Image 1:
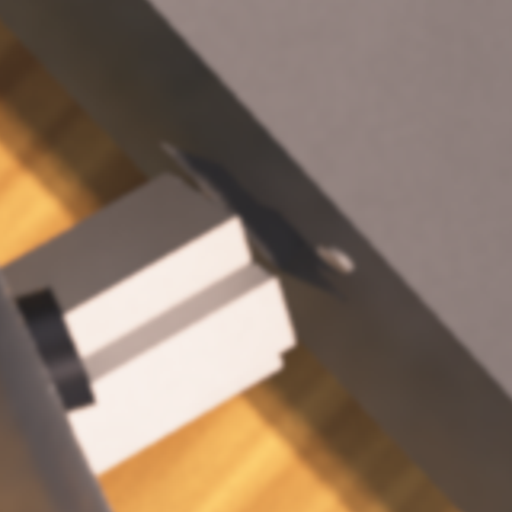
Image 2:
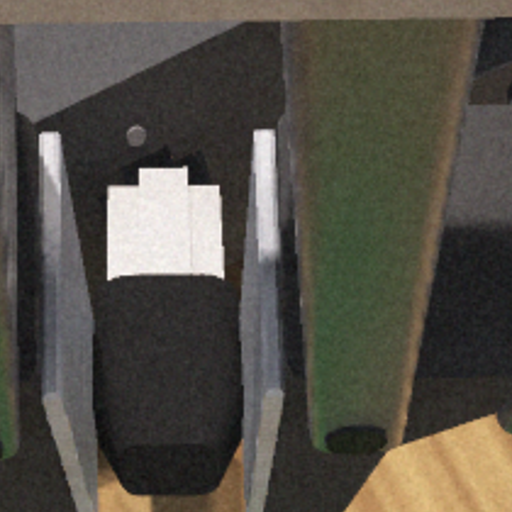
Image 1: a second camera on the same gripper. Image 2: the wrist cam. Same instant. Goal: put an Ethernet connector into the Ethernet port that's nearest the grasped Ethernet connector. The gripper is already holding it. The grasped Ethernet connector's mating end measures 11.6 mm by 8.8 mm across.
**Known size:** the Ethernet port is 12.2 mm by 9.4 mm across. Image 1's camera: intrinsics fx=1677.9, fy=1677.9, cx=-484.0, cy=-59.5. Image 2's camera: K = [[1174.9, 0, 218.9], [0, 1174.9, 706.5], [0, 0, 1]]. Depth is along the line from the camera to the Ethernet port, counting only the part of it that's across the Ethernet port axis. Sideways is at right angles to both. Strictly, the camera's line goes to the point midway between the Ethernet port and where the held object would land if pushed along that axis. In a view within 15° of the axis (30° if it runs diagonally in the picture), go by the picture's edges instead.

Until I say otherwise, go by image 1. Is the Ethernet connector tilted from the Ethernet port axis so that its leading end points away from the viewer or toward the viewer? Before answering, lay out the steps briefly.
If it were straight, the Ethernet connector would be seen about 79° from end-on
It's seen about 69° from end-on
Its rear end leans 79 - 69 = 10° toward the viewer, so its leading end points away from the viewer
Final answer: away

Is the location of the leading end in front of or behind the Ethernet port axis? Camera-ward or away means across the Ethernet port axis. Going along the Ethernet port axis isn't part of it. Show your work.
Image 1: leading end at (226, 266), Ethernet port at (251, 220)
Image 2: leading end at (164, 209), Ethernet port at (158, 200)
Let g be the gap along the axis, d the offset away from image 1's camera, and s the offset to the right in image 1
s ≈ 0.8 mm
In image 1 it looks 3.2 mm out along the axis: 0.98 g + 0.22 d = 3.2
In image 2 it looks 1.1 mm out along the axis: 0.65 g + 0.68 d - 0.34 s = 1.1
Solving: g = 3.6 mm, d = -1.4 mm
Final answer: in front

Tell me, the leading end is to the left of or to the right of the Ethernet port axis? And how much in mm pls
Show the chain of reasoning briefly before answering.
Leading end at (226, 266), Ethernet port at (251, 220)
Gap along the axis ≈ 3.6 mm
Pushed straight in, it lands at (266, 225)
Its miss has a component of 14.0 px to the right
Scale that way ≈ 17.53 px/mm
Offset = 14.0 / 17.53 = 0.8 mm
Final answer: right, 0.8 mm

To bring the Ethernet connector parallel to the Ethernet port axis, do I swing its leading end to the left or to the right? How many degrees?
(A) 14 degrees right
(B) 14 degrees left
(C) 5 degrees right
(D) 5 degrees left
B

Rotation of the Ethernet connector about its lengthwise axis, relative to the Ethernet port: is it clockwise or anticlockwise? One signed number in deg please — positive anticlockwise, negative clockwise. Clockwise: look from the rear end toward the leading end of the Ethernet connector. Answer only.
-14
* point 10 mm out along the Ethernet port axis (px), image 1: (142, 334)
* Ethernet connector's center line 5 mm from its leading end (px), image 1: (158, 305)
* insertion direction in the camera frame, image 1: [0.71, -0.71, 0.05]
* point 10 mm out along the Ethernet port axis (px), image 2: (188, 259)
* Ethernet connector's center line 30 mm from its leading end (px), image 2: (169, 435)
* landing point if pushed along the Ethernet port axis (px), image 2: (154, 189)
